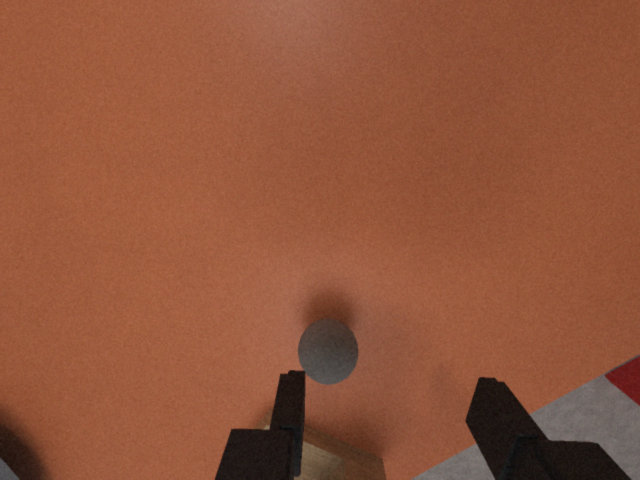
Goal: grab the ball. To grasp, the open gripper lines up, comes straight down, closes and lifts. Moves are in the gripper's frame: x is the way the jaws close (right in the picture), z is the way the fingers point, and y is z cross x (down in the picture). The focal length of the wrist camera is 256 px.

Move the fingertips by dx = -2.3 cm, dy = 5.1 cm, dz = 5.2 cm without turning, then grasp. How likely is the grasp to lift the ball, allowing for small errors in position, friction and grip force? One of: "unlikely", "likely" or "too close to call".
unlikely

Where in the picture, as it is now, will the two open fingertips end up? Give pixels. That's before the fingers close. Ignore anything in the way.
(275, 379) and (378, 383)

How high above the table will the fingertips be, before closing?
2.1 cm

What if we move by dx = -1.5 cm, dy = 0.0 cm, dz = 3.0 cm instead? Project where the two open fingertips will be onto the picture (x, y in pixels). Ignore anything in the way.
(281, 342) and (412, 347)

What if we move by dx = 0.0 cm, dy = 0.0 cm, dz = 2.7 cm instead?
(309, 346) and (442, 351)
